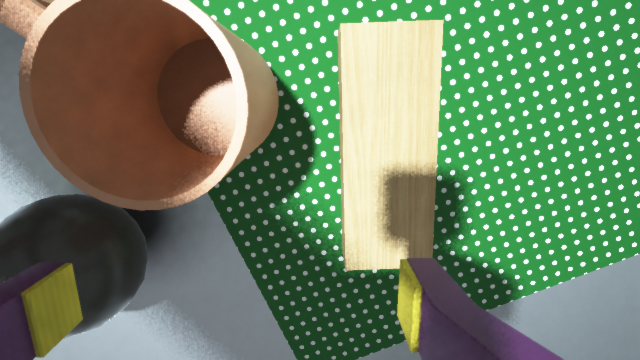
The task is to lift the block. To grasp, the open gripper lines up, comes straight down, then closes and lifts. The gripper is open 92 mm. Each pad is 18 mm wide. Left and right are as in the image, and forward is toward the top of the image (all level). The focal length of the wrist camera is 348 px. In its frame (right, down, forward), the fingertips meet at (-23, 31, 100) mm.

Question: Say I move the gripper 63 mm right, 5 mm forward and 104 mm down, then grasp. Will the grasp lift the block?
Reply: Yes

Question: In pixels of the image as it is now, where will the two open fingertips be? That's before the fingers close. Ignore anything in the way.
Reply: (307, 183) and (466, 181)

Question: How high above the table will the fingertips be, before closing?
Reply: 16 mm
